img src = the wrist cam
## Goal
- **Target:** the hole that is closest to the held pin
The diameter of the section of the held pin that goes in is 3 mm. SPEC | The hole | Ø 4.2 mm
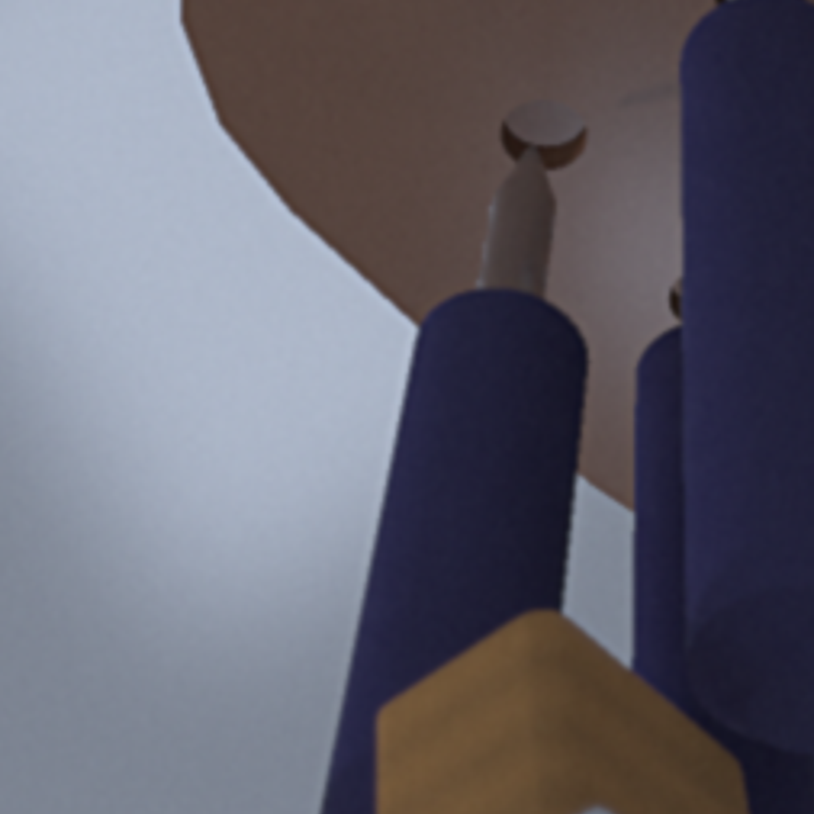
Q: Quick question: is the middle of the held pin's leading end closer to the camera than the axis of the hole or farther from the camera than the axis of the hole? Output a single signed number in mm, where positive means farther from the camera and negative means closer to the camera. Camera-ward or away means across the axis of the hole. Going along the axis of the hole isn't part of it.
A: -1
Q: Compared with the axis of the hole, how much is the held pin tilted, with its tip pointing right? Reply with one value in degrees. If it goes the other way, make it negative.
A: +3
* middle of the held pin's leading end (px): (533, 148)
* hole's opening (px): (543, 135)
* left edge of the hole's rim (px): (500, 132)
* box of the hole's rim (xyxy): [500, 99, 587, 171]
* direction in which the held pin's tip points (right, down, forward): [0.14, -0.56, 0.81]
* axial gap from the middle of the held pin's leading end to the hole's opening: 2 mm
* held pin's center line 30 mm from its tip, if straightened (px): (498, 620)
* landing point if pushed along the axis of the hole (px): (534, 125)
